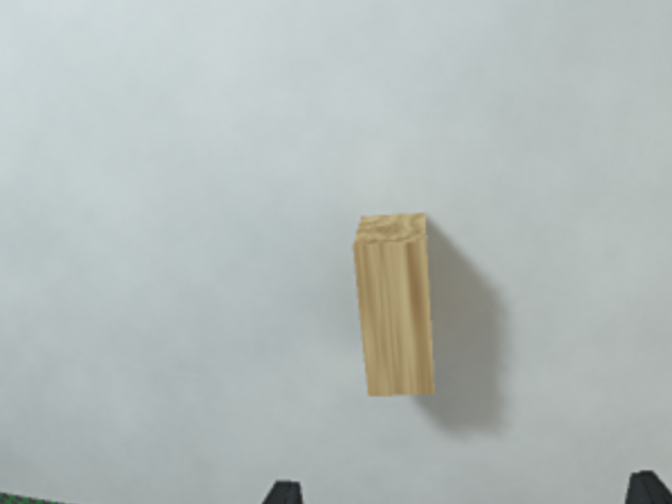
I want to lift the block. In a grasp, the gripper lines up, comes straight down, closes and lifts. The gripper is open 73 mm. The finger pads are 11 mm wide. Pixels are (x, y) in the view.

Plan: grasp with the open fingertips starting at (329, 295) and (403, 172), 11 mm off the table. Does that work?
No.
